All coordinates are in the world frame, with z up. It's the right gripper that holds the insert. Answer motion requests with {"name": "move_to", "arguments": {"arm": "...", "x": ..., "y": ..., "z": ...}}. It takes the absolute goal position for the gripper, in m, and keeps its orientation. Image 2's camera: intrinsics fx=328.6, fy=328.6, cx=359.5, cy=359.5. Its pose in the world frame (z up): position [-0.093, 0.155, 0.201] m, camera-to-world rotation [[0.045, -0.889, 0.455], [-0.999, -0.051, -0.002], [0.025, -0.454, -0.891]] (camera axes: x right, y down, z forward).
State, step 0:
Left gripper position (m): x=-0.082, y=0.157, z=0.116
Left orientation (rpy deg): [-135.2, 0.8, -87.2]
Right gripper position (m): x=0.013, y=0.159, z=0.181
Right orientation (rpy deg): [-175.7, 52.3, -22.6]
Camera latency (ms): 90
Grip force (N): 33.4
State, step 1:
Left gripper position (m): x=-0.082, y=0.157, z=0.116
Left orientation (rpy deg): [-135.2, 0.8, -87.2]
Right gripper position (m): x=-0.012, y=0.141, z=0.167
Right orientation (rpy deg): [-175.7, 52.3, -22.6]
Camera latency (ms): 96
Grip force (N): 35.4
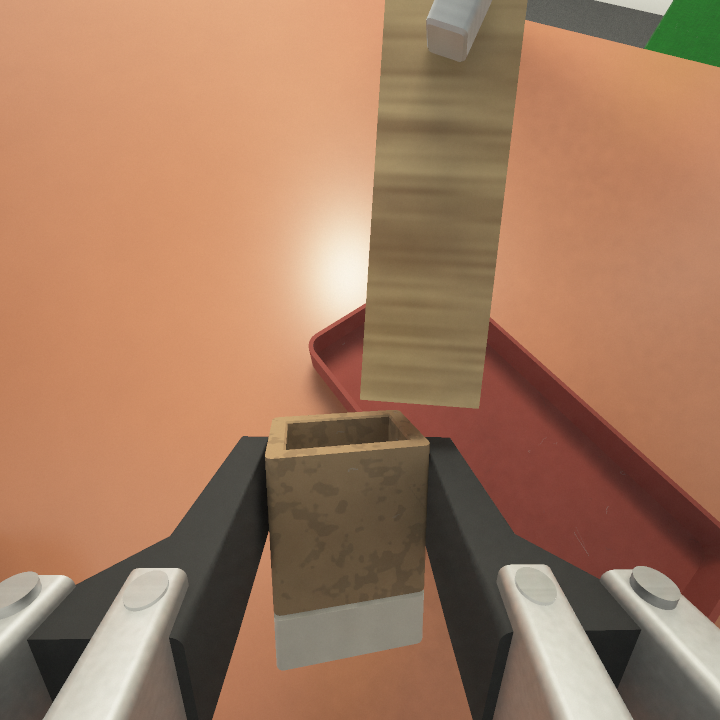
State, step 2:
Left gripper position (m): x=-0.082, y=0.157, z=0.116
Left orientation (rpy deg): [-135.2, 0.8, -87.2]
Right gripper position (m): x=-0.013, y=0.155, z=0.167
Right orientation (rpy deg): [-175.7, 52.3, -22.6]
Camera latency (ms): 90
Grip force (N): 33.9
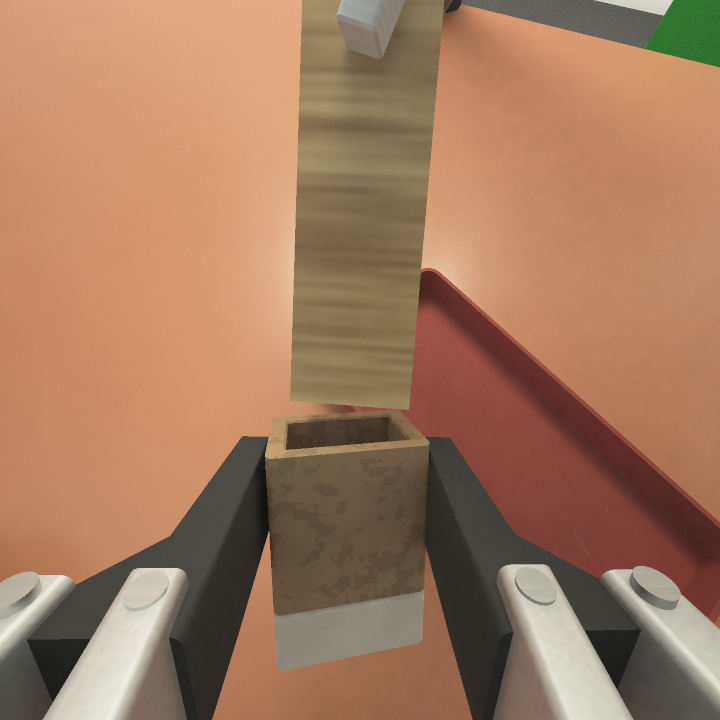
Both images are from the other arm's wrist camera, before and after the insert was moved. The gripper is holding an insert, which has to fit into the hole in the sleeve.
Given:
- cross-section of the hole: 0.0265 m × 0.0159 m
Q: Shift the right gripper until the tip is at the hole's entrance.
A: {"name": "move_to", "arguments": {"arm": "right", "x": -0.019, "y": 0.157, "z": 0.162}}
